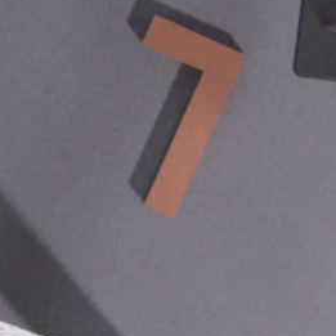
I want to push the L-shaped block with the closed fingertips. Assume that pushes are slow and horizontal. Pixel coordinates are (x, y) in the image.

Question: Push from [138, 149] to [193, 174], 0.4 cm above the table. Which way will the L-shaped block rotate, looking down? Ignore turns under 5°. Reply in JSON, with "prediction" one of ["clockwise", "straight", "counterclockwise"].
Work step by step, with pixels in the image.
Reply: In the image, it goes mostly right.
The center of mass is at [190, 105].
The push's line passes below the center of mass.
Pushing right, below the center of mass, turns it counterclockwise.
Answer: {"prediction": "counterclockwise"}
